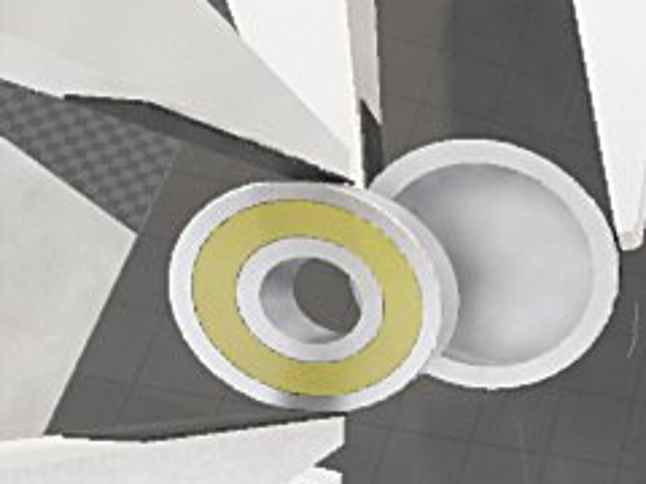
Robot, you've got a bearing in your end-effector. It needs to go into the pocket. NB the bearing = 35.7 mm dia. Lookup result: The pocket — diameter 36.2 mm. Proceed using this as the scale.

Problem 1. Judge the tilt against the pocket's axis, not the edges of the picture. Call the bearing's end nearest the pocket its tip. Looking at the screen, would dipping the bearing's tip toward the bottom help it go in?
Yes

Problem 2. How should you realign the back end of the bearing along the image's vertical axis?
Tilt it up

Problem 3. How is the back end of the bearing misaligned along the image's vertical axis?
Tilted down

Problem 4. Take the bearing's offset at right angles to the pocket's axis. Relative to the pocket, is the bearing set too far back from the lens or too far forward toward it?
Too far back from the lens, 22.6 mm.

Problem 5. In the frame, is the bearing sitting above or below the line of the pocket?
Below

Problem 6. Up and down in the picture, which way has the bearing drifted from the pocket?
Down
